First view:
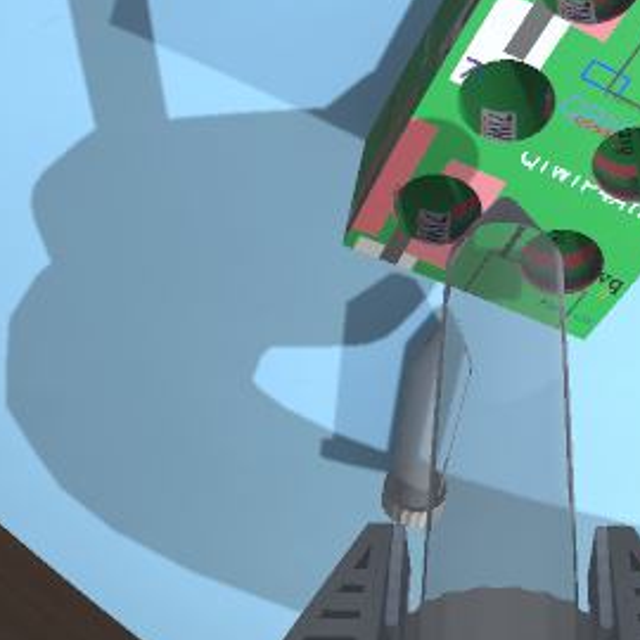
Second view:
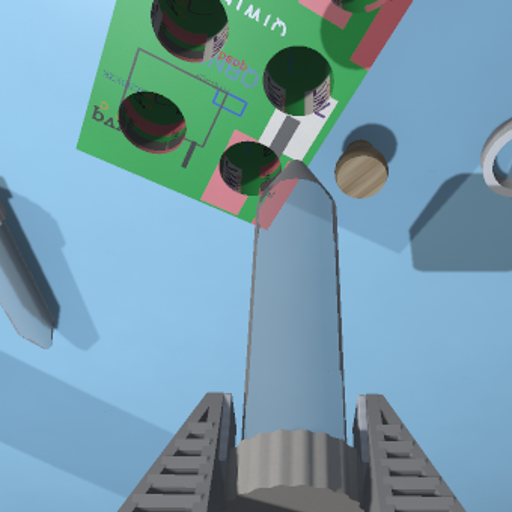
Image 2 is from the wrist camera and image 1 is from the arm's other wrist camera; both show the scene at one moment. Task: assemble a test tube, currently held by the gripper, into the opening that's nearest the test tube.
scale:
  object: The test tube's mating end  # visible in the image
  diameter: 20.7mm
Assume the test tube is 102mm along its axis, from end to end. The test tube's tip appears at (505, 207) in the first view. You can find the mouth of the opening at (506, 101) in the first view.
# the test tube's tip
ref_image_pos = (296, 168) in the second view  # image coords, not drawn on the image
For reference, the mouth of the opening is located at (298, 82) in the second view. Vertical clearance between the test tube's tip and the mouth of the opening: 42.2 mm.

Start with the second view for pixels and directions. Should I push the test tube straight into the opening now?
Yes. It's lined up and straight, so push it straight in.
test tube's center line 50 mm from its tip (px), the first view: (502, 398)
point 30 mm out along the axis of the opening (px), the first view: (505, 173)
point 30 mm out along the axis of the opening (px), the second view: (297, 140)
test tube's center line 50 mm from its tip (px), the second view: (295, 304)
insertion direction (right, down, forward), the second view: [0.00, -0.83, 0.55]
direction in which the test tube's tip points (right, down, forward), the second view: [0.00, -0.84, 0.55]
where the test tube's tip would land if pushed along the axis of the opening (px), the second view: (297, 83)
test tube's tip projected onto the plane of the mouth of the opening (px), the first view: (507, 100)
